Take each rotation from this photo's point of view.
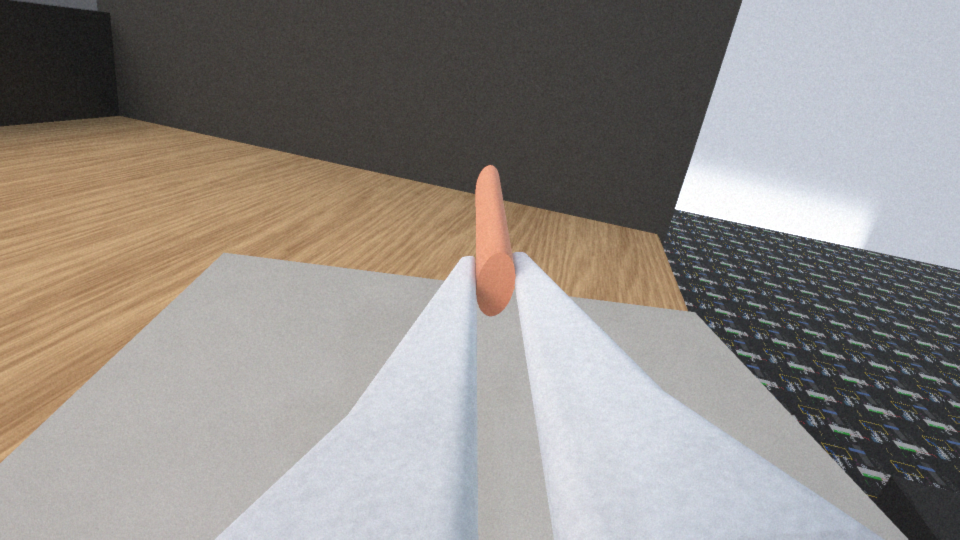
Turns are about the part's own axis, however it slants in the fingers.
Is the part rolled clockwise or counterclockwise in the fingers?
clockwise
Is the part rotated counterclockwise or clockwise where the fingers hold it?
clockwise
